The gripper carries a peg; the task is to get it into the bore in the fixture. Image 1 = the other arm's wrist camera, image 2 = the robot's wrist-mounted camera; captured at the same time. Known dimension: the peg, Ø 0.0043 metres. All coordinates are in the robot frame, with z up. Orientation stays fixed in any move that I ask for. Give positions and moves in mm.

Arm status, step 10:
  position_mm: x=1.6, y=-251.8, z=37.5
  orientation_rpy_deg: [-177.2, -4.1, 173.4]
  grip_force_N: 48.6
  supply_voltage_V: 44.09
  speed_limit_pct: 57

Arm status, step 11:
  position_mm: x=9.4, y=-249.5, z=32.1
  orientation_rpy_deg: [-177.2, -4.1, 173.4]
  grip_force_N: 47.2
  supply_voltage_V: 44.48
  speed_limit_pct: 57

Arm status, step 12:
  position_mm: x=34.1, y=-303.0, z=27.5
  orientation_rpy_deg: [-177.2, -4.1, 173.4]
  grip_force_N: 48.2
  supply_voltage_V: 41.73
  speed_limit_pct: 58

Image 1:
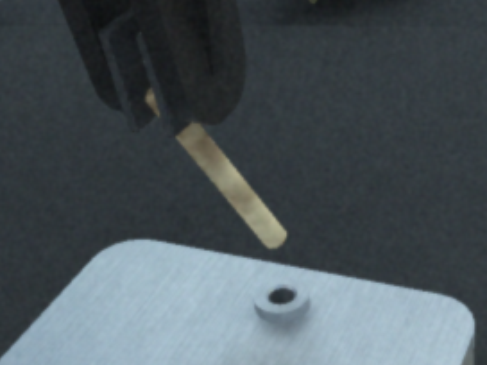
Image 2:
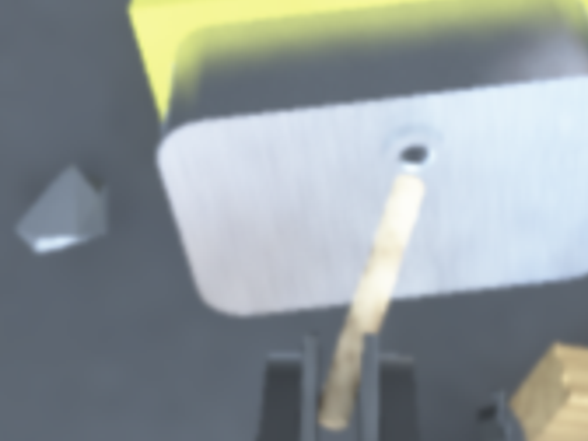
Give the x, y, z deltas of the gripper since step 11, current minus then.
x=24.7, y=-53.5, z=-4.6

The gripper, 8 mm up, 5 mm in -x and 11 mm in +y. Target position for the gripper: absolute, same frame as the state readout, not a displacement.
x=29.1, y=-292.0, z=35.5

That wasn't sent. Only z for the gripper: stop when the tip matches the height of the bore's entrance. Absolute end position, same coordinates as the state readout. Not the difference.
x=34.1, y=-303.0, z=19.1
